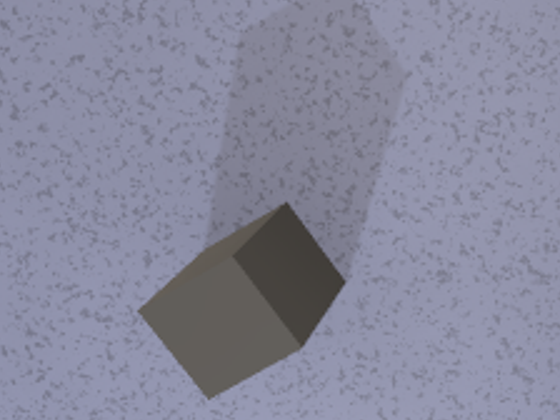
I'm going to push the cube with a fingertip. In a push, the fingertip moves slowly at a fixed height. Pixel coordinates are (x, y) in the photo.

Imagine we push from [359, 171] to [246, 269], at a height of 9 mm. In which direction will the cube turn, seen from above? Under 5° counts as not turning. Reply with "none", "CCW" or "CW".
CCW
